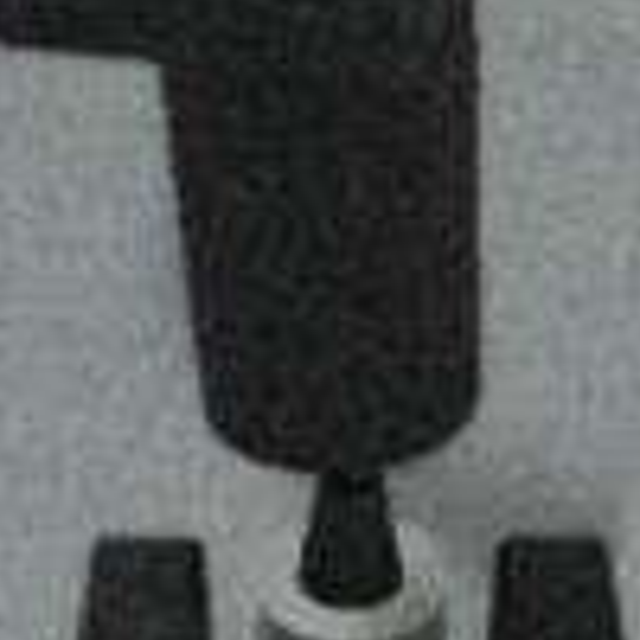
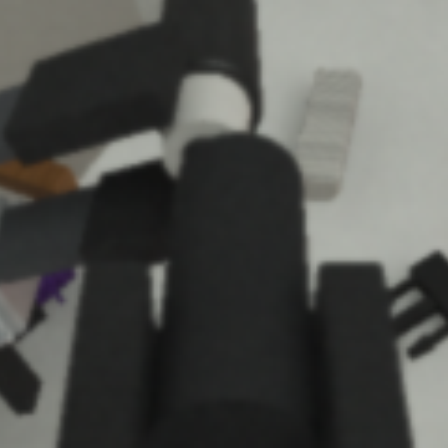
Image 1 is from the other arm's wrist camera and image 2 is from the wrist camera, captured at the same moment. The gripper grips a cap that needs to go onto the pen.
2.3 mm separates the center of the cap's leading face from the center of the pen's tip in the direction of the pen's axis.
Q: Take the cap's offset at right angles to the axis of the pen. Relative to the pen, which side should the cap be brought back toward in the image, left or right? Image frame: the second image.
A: Left
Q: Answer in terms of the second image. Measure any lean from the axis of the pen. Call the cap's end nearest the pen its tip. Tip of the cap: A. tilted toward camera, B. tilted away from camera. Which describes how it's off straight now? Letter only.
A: B
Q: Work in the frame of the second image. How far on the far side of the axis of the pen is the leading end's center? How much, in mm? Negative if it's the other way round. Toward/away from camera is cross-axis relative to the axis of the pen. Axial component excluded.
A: -2.8
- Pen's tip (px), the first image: (350, 475)
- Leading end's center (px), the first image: (342, 395)
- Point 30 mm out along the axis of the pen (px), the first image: (353, 49)
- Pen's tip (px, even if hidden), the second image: (203, 188)
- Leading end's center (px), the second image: (239, 184)
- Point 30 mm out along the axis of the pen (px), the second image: (199, 330)
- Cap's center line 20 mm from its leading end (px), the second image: (237, 269)
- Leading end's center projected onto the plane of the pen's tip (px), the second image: (239, 174)
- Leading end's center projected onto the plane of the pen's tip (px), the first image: (342, 422)
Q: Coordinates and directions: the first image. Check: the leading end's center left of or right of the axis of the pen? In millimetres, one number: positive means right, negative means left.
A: -0.6
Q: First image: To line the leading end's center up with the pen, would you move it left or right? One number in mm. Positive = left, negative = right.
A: -0.6
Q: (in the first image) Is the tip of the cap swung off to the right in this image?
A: Yes.
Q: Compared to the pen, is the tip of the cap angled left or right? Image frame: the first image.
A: Right.
